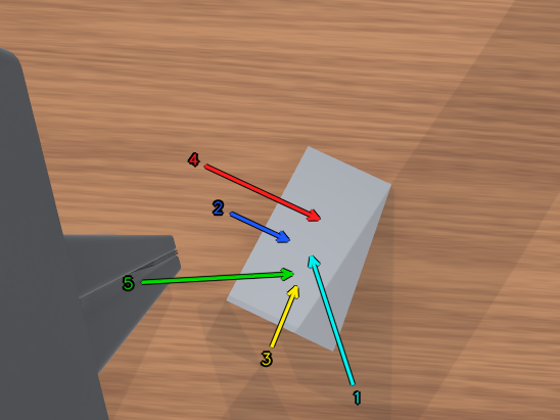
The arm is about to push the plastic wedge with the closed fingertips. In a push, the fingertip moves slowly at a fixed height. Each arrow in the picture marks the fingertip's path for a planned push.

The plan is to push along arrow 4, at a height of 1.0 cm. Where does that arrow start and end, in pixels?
From (206, 166) to (317, 218)

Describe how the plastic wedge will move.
It slides, and turns clockwise by about 35° (seen from above).
